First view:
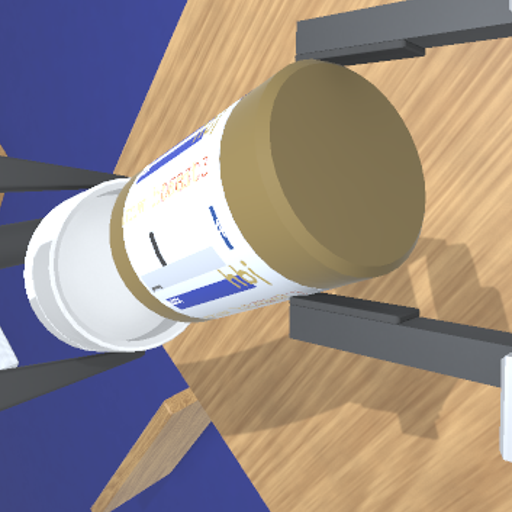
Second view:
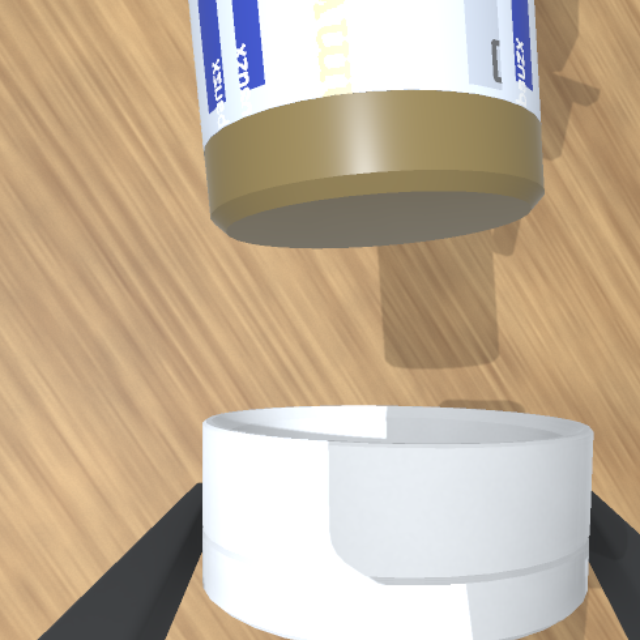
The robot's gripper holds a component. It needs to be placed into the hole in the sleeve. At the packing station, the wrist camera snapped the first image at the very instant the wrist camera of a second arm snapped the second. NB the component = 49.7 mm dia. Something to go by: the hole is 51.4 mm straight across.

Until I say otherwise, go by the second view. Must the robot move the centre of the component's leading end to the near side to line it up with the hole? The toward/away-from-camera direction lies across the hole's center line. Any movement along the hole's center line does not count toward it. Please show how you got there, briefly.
The second view: leading end at [379, 225], hole at [397, 419]
The first view: leading end at [187, 239], hole at [139, 261]
Let g be the gap along the axis, d the offset away from the second view's camera, and s the offset to the right in the second view
s ≈ -3.4 mm
In the second view it looks 29.6 mm out along the axis: 1.0 g + 0.09 d = 29.6
In the first view it looks 14.9 mm out along the axis: 0.46 g + 0.88 d - 0.15 s = 14.9
Solving: g = 29.5 mm, d = 0.9 mm
So: Yes
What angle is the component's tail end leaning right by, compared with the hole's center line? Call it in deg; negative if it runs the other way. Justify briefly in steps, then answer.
Leading end at [379, 225]
30 mm back along its center line: [363, 20]
If it were straight, that would be at [383, 23]
The difference has a component of 19.5 px left
At about 6.69 px/mm, that's 19.5 / 6.69 = 2.9 mm
Its tail end leans asin(2.9 / 30) = 6° that way, so its leading end points right
So: -6
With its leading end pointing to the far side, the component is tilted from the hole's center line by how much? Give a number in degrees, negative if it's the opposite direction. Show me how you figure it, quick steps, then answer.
If it were straight, the component would be seen about 101° from end-on
It's seen about 99° from end-on
Its tail end leans 101 - 99 = 2° to the near side, so its leading end points to the far side
So: 2
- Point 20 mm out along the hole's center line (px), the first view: [169, 254]
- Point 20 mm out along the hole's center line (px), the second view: [400, 288]
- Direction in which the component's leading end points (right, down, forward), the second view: [0.08, 0.99, 0.09]
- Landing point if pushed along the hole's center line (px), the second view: [375, 418]
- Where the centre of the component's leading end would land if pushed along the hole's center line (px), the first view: [141, 251]
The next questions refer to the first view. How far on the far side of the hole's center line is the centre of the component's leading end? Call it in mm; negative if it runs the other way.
1.6
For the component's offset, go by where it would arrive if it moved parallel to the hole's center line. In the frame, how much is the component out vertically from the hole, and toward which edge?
3.1 mm, toward the top edge
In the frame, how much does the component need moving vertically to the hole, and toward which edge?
3.1 mm, toward the bottom edge
